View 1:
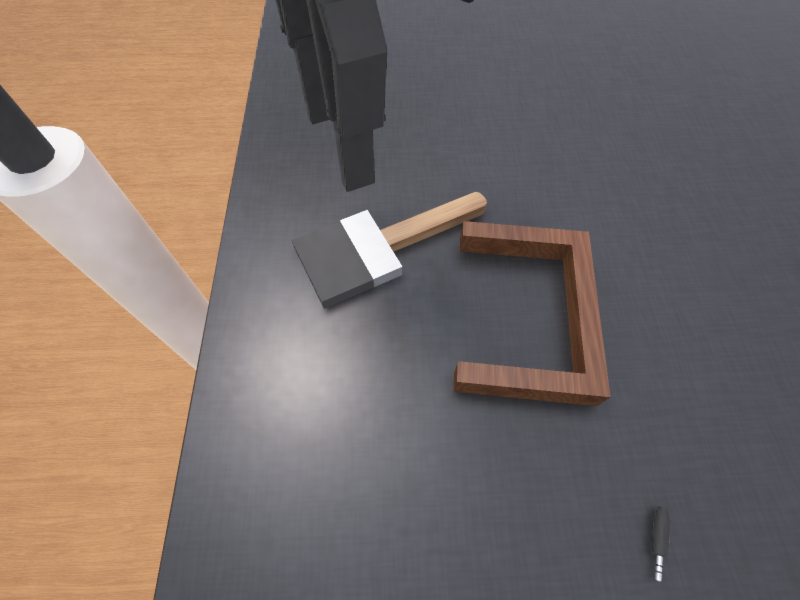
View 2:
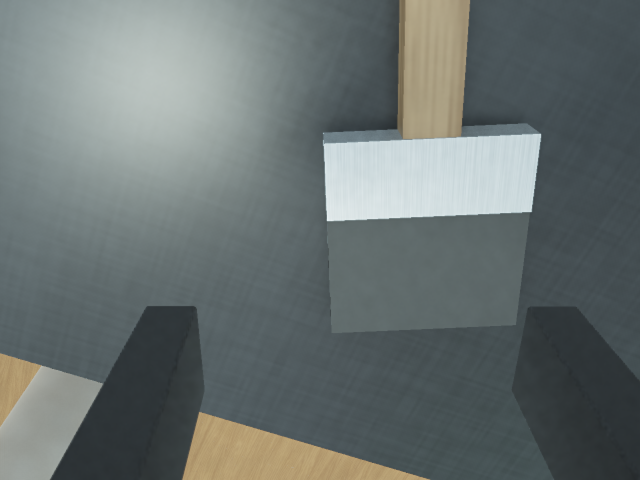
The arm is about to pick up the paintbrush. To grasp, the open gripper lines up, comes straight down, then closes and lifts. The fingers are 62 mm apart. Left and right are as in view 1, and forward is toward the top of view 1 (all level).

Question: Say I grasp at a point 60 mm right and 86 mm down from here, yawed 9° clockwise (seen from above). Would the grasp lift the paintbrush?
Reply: Yes
